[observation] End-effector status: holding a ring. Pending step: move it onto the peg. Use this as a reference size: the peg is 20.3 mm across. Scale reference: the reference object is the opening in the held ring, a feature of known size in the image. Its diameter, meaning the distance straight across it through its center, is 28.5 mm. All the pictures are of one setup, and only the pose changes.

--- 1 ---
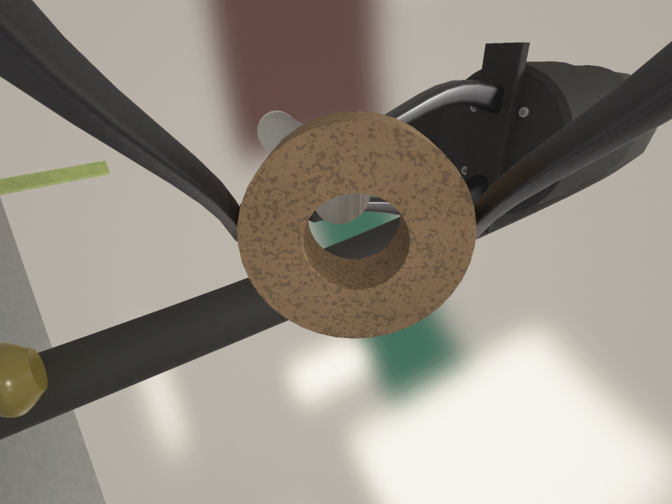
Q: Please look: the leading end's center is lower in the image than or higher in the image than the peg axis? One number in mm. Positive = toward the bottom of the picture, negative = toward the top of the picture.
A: 3.7
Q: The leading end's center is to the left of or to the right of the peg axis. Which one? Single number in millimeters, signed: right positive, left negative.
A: 0.1
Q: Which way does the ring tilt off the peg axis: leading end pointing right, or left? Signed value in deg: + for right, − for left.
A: 18
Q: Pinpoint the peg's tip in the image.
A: (342, 195)
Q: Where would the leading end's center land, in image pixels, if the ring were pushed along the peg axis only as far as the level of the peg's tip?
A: (342, 206)
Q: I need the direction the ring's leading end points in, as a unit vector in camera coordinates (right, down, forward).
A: [0.02, -0.45, 0.89]

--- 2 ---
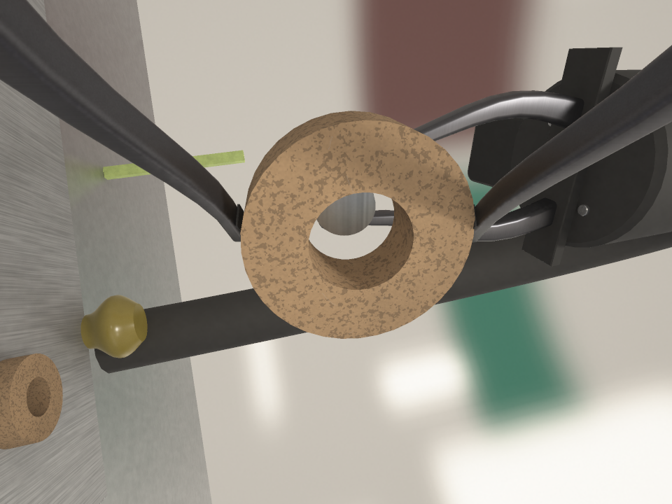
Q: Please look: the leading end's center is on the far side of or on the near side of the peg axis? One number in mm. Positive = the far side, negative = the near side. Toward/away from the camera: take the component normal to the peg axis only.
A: 1.1
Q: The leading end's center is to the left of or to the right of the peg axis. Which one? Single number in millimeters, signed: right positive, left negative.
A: 1.5
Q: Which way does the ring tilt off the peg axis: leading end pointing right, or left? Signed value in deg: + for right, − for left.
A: -9
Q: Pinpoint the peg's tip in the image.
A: (344, 207)
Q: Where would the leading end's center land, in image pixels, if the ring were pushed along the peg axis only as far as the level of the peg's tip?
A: (349, 210)
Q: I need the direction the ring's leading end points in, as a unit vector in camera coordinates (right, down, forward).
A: [-0.15, -0.44, 0.89]

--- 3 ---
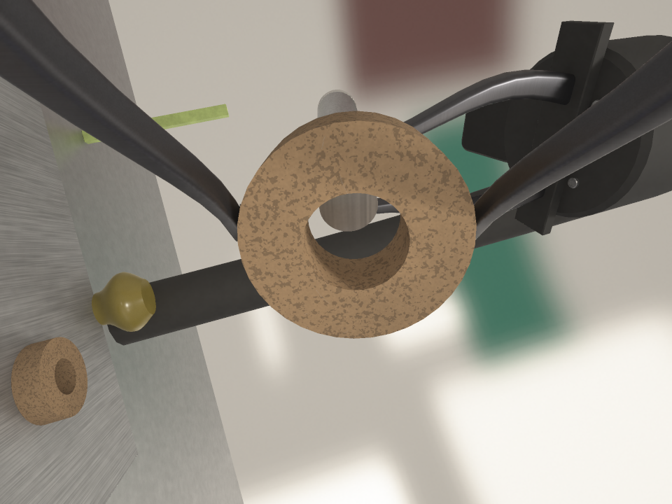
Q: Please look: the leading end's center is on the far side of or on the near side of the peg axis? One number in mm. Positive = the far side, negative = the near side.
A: -2.9
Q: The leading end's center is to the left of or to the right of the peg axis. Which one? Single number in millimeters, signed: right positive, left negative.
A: 1.2
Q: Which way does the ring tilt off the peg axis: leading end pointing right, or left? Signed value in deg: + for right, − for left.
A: 2
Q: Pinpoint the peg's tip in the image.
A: (348, 206)
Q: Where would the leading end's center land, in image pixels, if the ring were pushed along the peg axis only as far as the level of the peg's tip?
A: (351, 198)
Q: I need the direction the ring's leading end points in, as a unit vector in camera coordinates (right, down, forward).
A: [0.02, -0.45, 0.89]

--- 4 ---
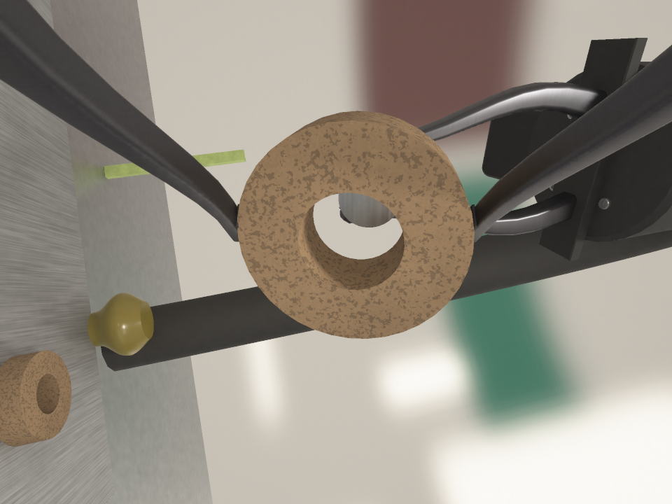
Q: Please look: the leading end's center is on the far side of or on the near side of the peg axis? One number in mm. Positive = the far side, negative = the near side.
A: 3.4
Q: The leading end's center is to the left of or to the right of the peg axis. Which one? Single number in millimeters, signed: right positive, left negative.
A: -4.5
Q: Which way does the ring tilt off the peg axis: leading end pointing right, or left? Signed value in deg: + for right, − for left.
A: 8
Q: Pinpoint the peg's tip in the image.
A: (370, 198)
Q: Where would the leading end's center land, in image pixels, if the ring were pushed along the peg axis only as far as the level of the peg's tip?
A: (357, 210)
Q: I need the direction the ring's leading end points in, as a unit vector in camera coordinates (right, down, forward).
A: [0.17, -0.44, 0.88]

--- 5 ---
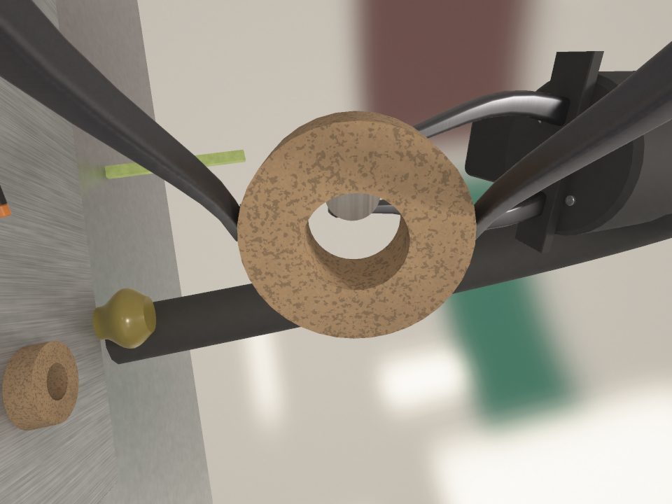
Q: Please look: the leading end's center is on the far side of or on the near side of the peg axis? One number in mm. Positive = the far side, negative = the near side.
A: 0.0
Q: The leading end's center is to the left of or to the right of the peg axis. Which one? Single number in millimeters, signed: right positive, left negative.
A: 0.0
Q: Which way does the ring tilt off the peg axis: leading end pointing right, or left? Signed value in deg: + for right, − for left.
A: 0
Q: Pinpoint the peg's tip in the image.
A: (352, 194)
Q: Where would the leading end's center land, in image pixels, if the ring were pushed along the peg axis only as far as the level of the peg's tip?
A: (352, 194)
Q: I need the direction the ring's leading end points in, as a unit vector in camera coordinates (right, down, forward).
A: [0.02, -0.45, 0.89]
